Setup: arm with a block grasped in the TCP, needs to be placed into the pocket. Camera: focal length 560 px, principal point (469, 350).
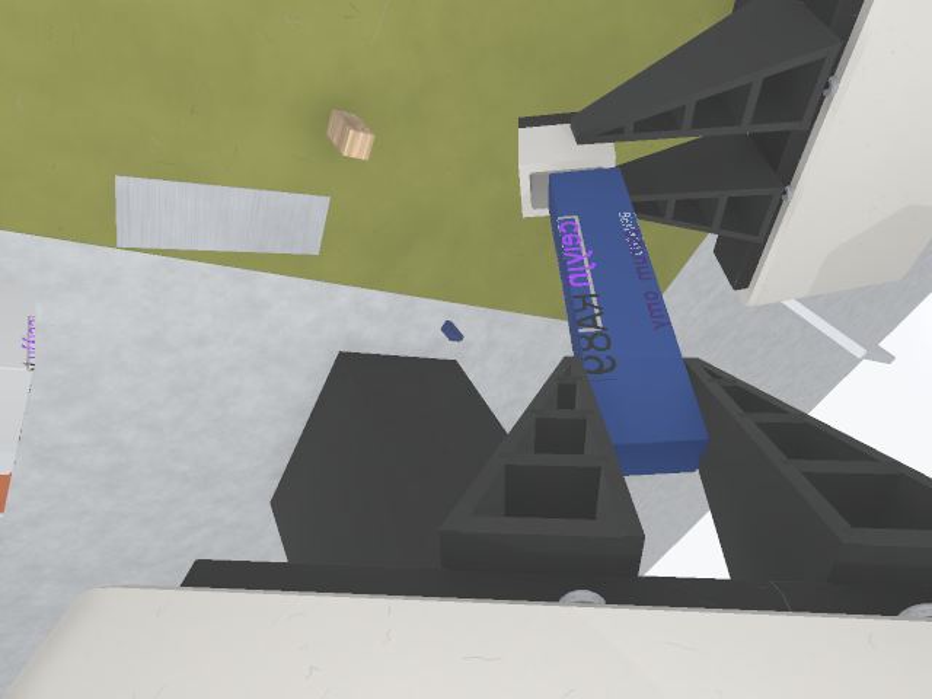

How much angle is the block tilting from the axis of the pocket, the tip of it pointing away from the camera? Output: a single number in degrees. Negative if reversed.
5

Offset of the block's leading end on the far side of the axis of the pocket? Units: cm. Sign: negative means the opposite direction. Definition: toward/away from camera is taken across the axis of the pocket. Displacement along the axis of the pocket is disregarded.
0.0

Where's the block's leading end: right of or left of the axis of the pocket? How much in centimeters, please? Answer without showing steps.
0.5 cm right

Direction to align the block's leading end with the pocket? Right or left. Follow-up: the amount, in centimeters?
0.5 cm left

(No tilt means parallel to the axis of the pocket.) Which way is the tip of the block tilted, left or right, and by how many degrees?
Left, 5 degrees

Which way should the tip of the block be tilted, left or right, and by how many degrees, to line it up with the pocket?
Right, 5 degrees

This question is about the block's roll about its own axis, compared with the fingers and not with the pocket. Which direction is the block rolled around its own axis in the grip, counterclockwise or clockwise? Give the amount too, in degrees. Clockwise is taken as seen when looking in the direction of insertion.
3° counterclockwise

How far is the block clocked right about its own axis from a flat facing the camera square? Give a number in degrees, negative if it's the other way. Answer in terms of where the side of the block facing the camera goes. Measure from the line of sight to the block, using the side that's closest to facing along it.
14
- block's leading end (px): (582, 189)
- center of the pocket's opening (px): (566, 188)
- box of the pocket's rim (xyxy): [529, 166, 604, 209]
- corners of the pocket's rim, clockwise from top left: (529, 172), (604, 166), (601, 204), (531, 209)
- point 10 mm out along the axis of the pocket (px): (568, 213)
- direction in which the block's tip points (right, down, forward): [-0.01, -0.76, 0.64]
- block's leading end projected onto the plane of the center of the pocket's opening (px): (582, 186)
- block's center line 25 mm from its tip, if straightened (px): (589, 253)
